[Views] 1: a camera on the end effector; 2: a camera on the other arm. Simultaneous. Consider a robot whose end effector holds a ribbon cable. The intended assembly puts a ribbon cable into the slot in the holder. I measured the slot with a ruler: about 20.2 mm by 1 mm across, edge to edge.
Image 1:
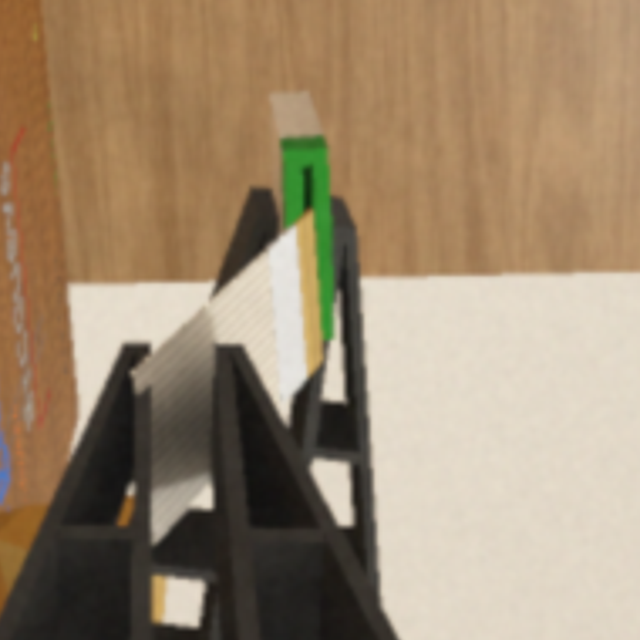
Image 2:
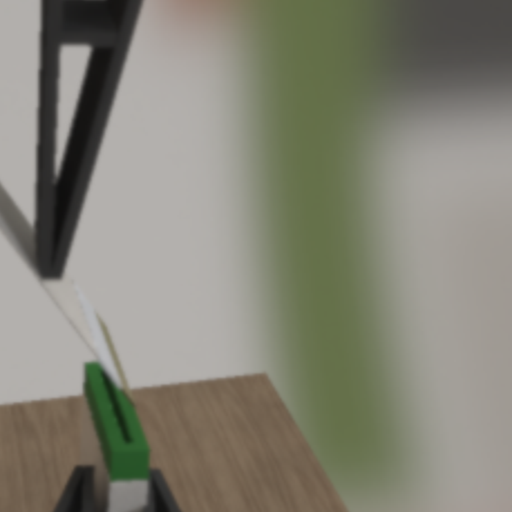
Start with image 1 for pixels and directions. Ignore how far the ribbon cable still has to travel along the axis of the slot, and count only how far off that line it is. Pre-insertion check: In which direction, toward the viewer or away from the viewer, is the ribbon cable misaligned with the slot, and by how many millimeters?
Away from the viewer, 2 mm
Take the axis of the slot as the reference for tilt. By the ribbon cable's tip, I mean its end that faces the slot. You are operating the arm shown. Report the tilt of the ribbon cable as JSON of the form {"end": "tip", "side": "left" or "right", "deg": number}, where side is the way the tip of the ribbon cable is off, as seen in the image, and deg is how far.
{"end": "tip", "side": "right", "deg": 34}
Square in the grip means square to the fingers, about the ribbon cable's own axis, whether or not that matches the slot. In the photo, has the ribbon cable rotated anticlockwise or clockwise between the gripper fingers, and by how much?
It has rotated 8° anticlockwise between the fingers.
